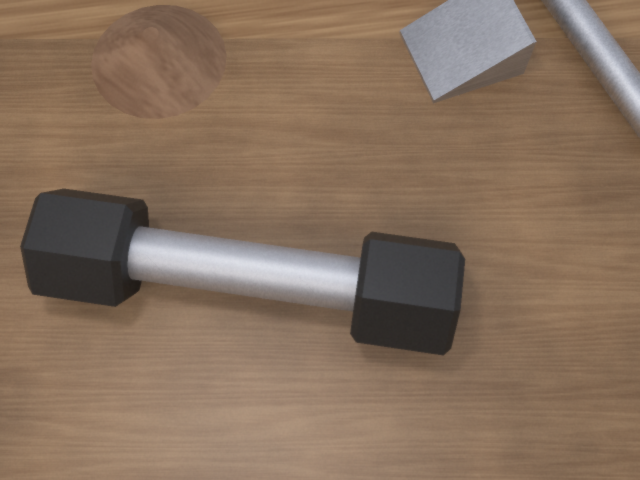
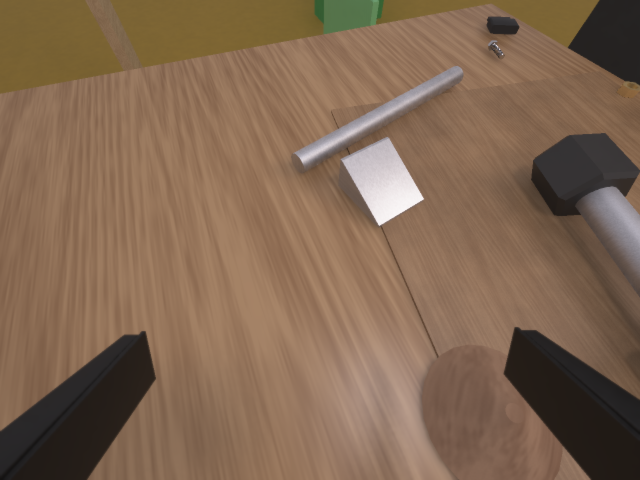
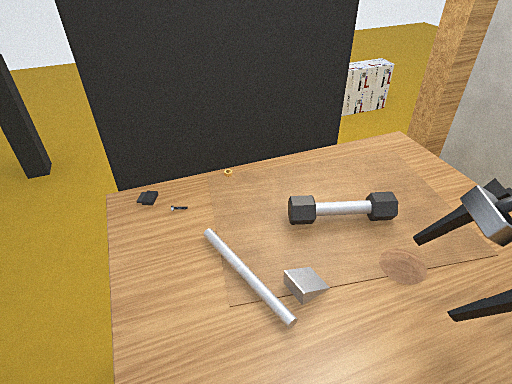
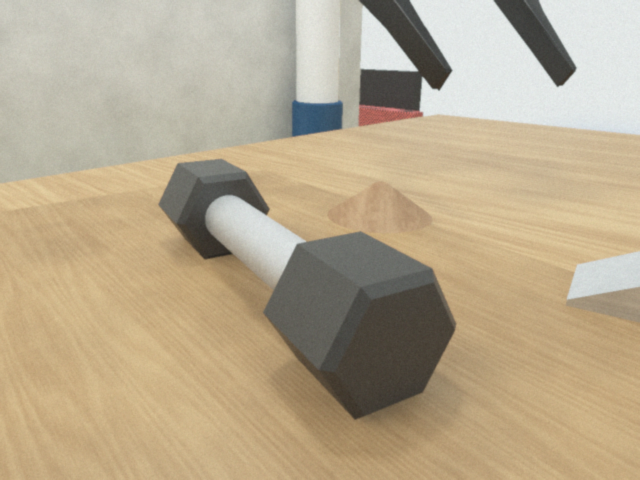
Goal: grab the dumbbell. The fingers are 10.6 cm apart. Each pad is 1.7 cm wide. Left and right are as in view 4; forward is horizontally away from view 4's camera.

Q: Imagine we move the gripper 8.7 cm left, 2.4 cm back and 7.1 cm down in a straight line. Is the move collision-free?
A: Yes.
